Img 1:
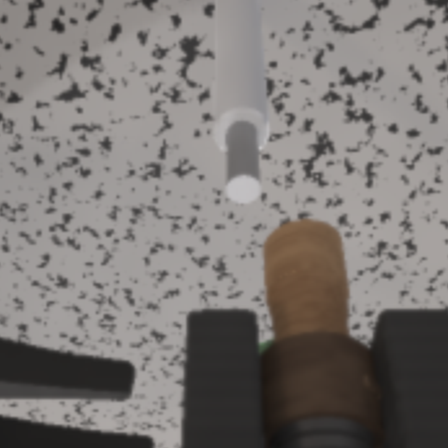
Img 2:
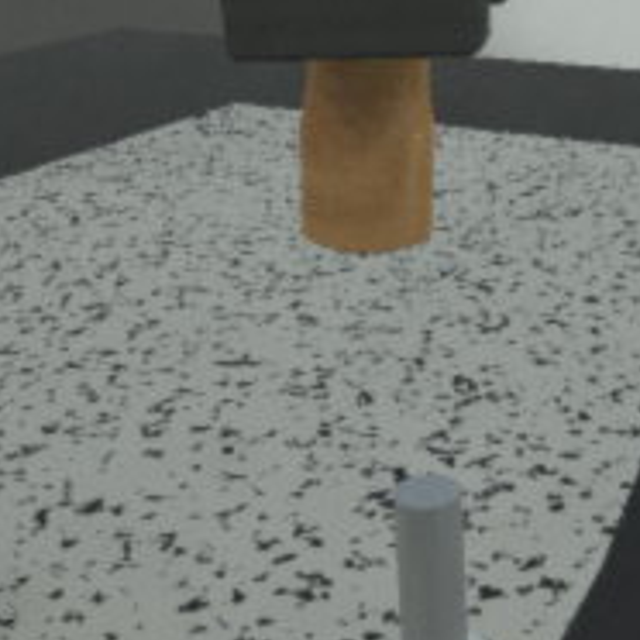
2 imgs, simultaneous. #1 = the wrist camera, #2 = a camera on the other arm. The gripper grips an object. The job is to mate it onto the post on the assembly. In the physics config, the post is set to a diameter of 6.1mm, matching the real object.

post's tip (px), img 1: (243, 189)
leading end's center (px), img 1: (302, 246)
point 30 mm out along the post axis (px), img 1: (247, 313)
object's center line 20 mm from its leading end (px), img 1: (312, 354)
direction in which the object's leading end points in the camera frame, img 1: [0.05, -0.81, 0.58]
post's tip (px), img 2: (427, 490)
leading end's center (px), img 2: (367, 232)
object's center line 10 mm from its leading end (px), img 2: (367, 123)
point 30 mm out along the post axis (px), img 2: (410, 163)
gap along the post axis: 21 mm
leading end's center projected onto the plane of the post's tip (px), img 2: (380, 446)
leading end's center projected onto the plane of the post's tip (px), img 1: (293, 162)
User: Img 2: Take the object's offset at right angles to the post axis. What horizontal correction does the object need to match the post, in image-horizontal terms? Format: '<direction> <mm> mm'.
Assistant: right 4 mm
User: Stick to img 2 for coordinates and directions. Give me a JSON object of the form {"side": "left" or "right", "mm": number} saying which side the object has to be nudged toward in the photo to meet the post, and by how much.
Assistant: {"side": "right", "mm": 4}
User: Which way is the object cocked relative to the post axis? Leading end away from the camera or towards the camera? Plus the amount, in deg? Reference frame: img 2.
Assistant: 0.6° away
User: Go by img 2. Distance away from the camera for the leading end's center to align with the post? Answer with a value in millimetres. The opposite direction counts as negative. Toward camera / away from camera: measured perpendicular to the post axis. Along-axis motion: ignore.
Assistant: -9
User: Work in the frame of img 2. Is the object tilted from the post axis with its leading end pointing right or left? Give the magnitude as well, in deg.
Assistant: 3.6° left
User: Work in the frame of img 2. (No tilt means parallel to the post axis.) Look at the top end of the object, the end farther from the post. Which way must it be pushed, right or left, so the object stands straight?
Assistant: Left
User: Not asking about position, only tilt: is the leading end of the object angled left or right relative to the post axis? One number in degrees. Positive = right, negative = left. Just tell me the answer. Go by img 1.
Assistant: 0.4
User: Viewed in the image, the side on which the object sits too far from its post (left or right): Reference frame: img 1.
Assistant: Right
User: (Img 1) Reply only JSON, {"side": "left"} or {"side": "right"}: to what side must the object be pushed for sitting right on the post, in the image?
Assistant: {"side": "left"}
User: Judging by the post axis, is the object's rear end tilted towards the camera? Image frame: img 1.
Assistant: no
